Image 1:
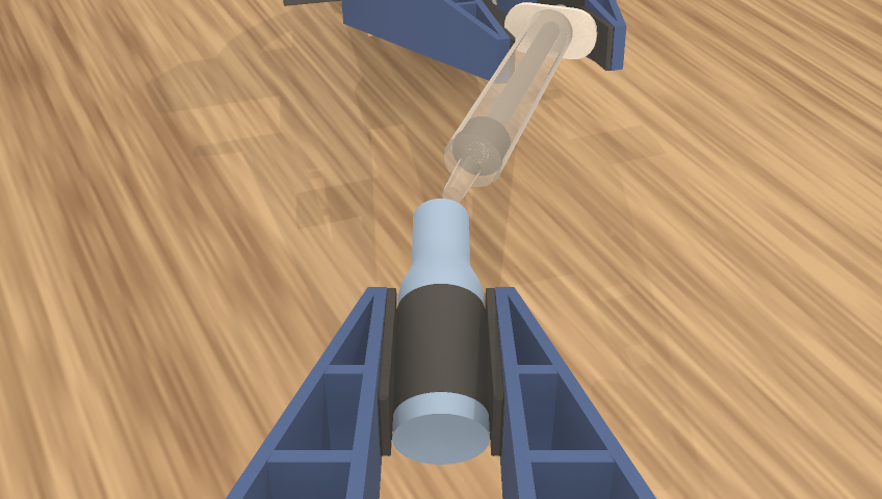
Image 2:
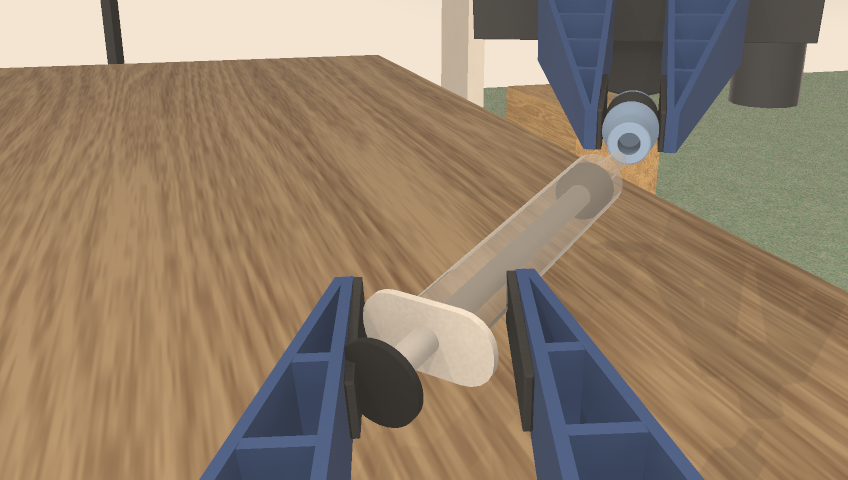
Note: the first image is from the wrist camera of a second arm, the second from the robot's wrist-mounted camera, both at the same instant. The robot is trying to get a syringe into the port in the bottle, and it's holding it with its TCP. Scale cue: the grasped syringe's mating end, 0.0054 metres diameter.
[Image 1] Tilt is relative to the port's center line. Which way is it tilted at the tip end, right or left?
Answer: left

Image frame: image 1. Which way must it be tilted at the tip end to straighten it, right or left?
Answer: right

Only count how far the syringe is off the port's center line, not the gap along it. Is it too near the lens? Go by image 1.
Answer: No

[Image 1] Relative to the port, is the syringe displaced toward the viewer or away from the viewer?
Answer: Away from the viewer

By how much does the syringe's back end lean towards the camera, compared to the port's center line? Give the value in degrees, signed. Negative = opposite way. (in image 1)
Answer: -11

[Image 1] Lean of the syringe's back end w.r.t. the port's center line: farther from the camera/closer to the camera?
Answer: farther
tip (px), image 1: (452, 195)
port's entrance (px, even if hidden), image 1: (441, 217)
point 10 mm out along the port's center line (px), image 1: (441, 183)
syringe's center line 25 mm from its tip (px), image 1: (485, 139)
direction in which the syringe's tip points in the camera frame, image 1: [-0.32, 0.56, -0.76]
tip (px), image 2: (618, 159)
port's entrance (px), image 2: (629, 143)
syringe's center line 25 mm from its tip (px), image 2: (579, 195)
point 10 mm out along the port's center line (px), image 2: (628, 151)
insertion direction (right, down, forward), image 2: [0.24, -0.28, 0.93]
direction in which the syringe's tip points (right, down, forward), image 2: [0.53, -0.41, 0.74]
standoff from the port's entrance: 8.8 mm
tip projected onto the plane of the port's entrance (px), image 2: (619, 152)
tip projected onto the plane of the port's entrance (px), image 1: (452, 225)

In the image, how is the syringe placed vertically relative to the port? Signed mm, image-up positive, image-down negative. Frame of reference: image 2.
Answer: -2.4 mm

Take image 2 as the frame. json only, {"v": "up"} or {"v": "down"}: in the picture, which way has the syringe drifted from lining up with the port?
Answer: {"v": "down"}
